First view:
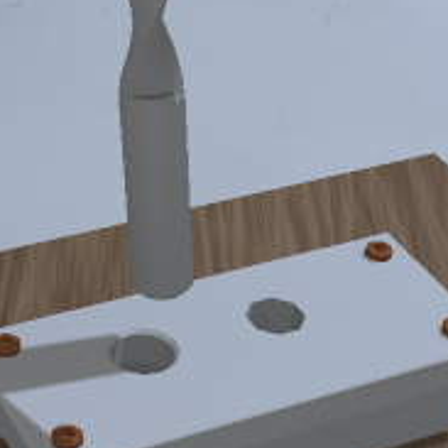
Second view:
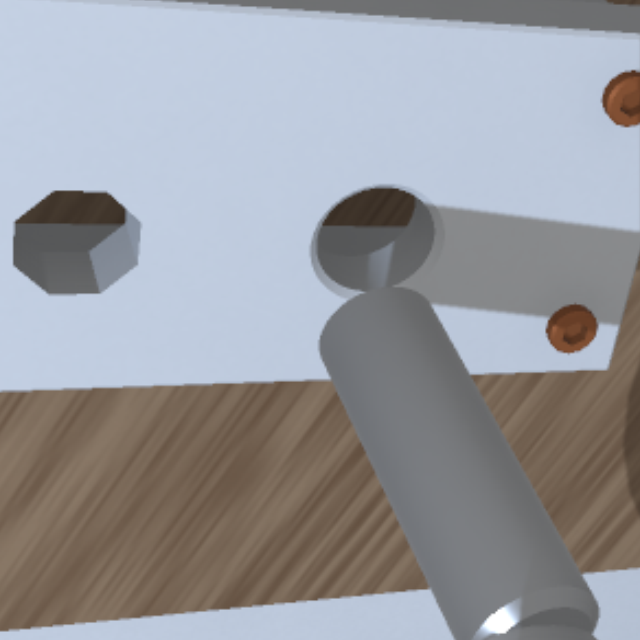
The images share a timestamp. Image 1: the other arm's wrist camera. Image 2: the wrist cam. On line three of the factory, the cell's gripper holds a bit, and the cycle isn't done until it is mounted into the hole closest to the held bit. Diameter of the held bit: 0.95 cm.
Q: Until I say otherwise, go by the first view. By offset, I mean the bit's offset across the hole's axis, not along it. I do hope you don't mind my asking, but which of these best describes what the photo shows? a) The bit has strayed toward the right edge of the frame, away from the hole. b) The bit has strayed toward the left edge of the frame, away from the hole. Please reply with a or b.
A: a
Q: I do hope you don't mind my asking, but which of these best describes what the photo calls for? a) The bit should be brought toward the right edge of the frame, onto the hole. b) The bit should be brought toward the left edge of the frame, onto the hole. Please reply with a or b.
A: b
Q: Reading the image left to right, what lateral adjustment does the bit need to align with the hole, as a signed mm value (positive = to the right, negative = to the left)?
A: -2.4 mm
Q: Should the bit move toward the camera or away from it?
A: toward
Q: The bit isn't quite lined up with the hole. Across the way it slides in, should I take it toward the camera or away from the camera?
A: toward
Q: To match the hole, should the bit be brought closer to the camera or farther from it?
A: Closer
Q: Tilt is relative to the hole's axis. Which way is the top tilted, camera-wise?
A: Away from the camera.
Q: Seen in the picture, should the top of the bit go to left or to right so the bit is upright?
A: right
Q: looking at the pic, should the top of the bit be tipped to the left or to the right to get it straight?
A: right
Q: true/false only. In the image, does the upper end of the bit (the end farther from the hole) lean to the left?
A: true
